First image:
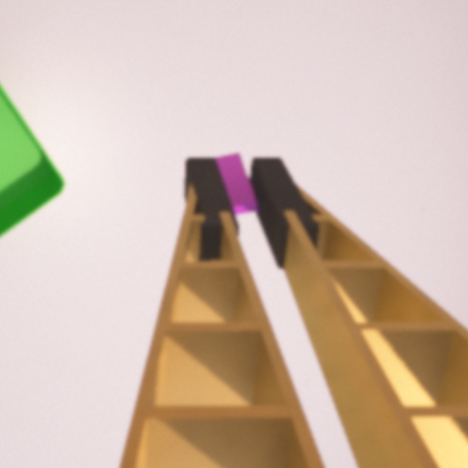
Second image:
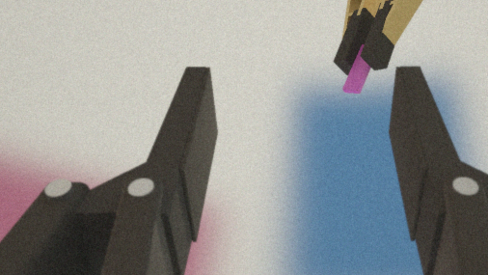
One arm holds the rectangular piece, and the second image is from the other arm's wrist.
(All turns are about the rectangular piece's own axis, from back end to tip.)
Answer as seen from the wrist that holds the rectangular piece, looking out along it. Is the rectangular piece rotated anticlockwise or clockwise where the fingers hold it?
anticlockwise
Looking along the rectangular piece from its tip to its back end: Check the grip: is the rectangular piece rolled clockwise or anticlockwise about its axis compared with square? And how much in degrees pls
clockwise, 13°
